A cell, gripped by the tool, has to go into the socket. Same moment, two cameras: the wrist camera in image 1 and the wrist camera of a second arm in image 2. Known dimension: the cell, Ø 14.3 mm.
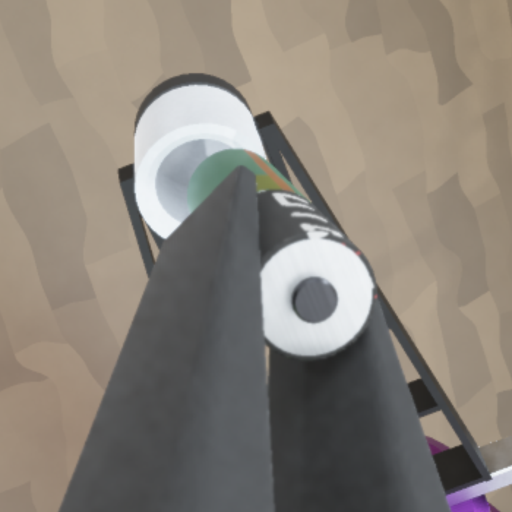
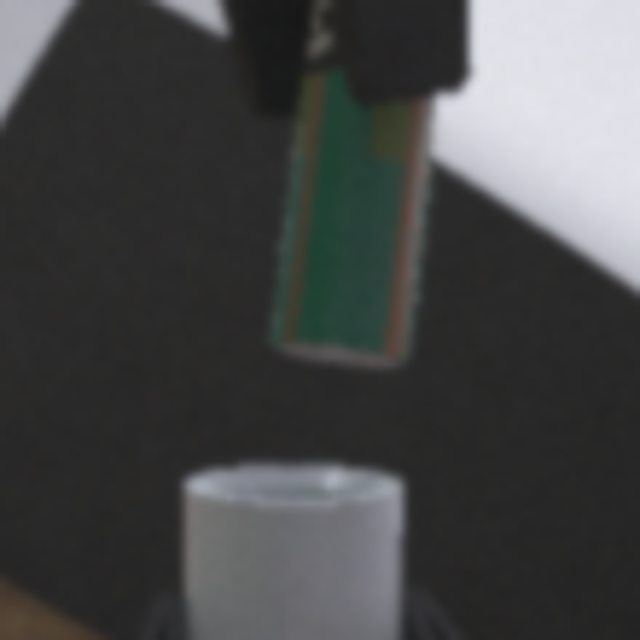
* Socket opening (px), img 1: (203, 187)
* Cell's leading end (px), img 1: (233, 194)
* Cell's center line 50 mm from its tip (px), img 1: (313, 298)
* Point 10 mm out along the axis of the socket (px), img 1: (208, 213)
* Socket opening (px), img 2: (293, 483)
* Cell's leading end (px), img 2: (338, 356)
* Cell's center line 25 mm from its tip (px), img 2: (366, 125)
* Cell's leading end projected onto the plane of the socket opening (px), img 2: (338, 479)
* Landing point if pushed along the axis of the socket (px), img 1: (226, 162)
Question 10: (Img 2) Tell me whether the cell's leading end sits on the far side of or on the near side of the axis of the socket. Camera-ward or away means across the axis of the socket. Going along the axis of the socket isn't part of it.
Far side
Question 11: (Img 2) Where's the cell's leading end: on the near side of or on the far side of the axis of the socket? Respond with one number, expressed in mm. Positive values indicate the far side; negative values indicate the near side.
3.3
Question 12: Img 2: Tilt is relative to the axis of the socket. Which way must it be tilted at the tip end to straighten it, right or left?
right
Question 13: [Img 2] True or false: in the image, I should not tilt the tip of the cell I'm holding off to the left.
True
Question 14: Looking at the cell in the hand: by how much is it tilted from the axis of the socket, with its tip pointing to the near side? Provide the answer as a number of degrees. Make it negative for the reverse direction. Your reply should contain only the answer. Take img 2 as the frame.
10
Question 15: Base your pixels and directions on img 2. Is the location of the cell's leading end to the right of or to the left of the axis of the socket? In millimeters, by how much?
Right, 4.6 mm
